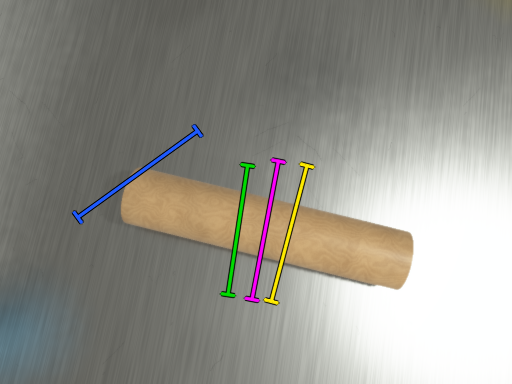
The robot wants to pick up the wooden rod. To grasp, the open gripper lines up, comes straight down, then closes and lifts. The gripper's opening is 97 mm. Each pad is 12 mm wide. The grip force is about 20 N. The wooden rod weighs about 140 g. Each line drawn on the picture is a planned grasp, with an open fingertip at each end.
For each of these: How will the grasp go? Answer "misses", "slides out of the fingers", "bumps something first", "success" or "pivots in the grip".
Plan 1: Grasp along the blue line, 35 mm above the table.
slides out of the fingers
